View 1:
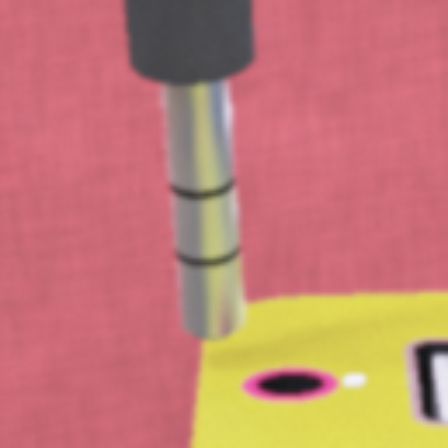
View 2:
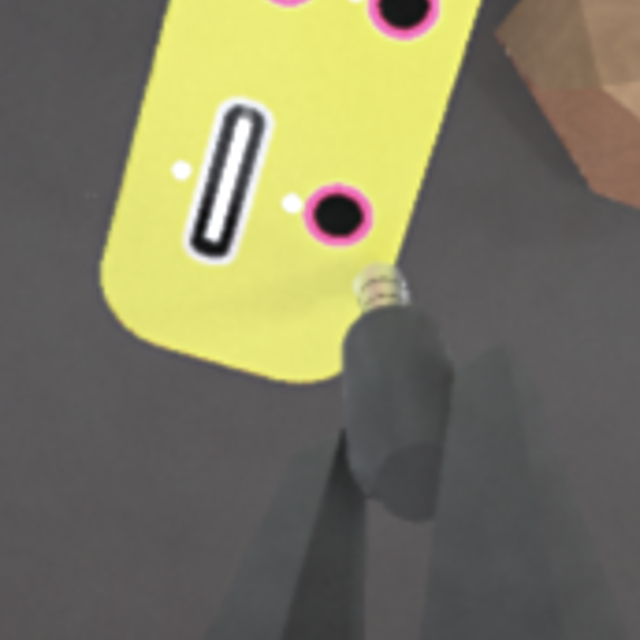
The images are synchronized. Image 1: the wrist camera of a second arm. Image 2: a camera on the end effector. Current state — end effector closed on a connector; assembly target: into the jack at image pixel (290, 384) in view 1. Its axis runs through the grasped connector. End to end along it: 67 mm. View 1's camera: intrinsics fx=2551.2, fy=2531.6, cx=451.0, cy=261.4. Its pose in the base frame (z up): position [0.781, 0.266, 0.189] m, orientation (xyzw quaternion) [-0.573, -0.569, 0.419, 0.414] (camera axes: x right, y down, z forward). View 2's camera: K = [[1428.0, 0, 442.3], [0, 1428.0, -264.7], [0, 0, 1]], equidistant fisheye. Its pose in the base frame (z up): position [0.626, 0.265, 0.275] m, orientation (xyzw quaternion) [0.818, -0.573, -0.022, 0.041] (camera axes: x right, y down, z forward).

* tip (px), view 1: (213, 329)
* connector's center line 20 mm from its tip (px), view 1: (199, 151)
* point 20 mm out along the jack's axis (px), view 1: (284, 188)
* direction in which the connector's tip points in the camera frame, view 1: [0.02, 0.86, 0.51]
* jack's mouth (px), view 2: (338, 215)
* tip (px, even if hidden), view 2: (379, 283)
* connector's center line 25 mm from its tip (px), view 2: (391, 340)
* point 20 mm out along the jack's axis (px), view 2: (328, 284)
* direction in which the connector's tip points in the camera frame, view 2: [-0.09, 0.11, 0.99]
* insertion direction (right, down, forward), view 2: [-0.01, -0.09, 1.00]
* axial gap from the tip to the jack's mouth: 4 mm
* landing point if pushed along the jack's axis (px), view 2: (380, 270)
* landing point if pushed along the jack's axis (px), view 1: (215, 365)
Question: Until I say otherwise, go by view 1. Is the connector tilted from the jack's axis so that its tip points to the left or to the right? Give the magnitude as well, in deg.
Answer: 1.6° right
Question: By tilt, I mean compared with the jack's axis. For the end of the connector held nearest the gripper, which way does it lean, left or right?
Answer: left
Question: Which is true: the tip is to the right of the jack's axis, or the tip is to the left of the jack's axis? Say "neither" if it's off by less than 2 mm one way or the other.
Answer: left
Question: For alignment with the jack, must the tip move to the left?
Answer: no
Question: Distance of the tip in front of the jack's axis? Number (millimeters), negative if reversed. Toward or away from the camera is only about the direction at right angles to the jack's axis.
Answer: -6
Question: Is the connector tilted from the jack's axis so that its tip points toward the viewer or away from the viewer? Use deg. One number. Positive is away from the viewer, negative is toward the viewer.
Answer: 12.5
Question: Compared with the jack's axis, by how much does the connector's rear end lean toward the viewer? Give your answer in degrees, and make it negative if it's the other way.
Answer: 12.5
